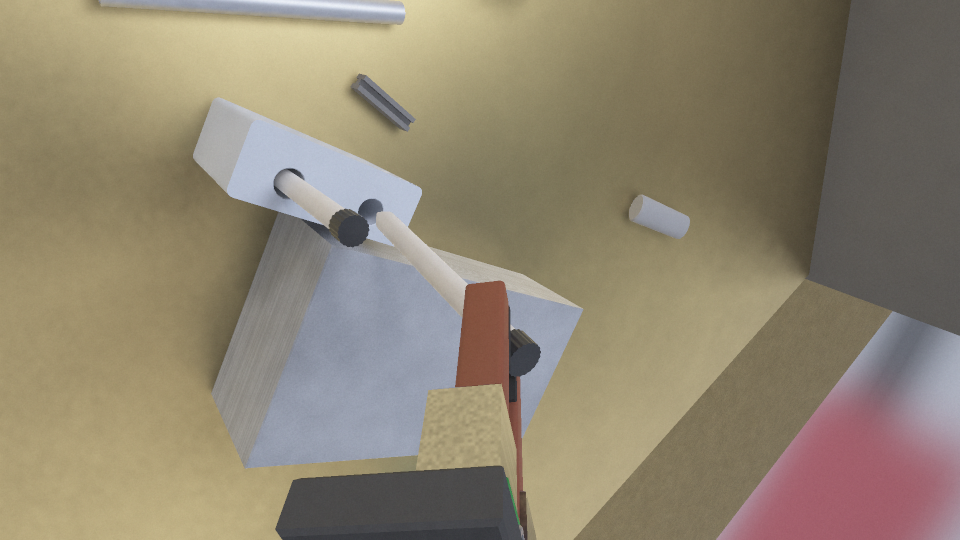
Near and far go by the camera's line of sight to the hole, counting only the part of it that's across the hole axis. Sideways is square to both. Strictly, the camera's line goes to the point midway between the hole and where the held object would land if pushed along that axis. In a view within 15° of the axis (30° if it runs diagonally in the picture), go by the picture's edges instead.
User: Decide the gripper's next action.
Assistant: Swing the gripped test tube's rear end 7° up in the image and 3° farther from the camera, pivoting on its leading end. Move the gripped test tube 7.3 mm farther from the camera. Then guide it straight in.
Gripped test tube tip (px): (378, 214)
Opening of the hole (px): (371, 212)
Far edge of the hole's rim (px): (380, 218)
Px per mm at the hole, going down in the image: 2.4
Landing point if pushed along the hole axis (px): (359, 202)
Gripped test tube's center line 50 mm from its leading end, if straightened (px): (451, 260)
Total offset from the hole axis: 7.3 mm
